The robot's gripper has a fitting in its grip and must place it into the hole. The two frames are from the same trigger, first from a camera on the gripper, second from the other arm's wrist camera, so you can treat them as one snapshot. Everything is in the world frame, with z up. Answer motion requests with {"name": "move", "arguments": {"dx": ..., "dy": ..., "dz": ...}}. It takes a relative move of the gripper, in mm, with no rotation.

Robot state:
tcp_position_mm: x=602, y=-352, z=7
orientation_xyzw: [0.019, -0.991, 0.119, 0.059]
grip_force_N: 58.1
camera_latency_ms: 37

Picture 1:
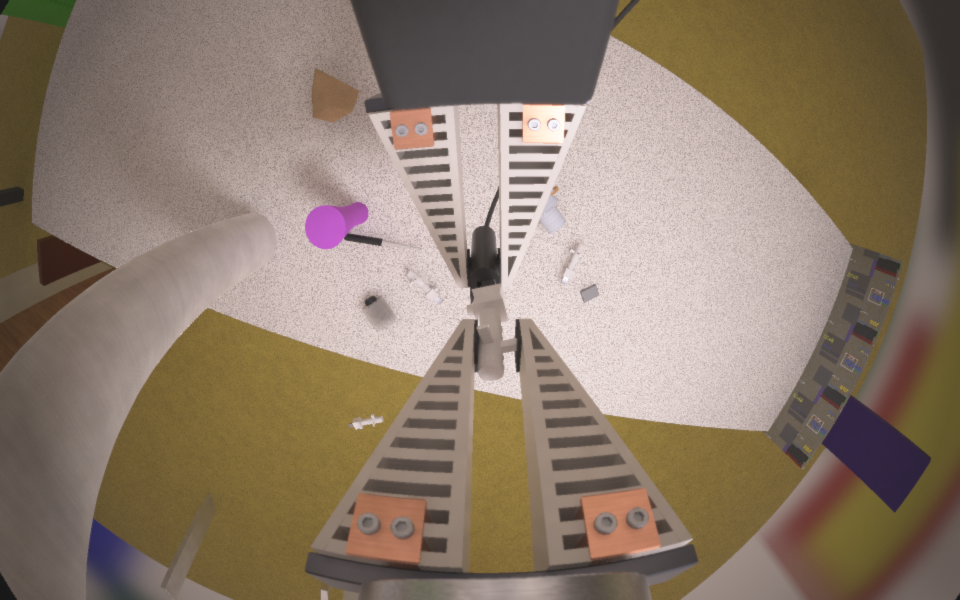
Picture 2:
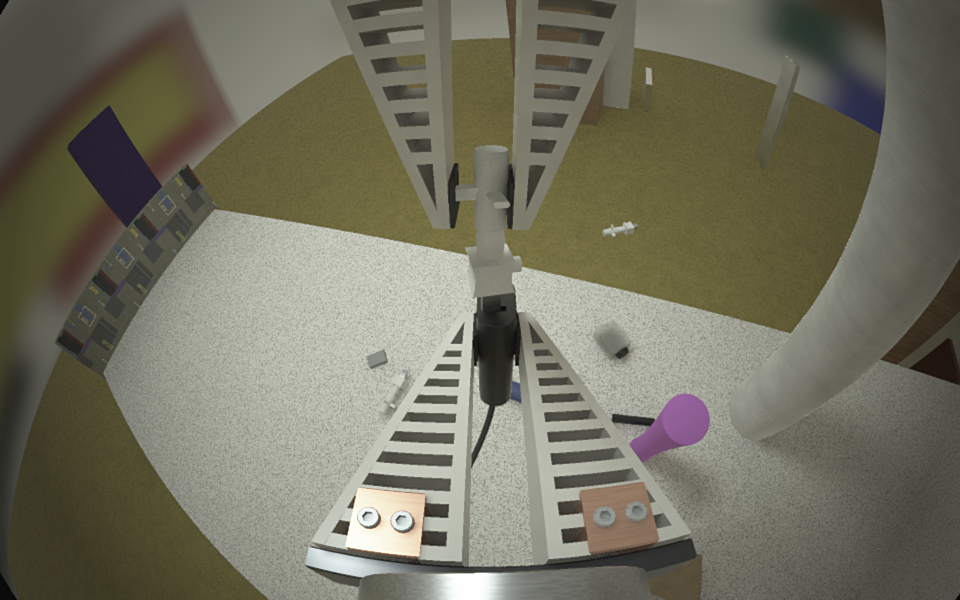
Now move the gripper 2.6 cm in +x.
{"name": "move", "arguments": {"dx": 26, "dy": 0, "dz": 0}}
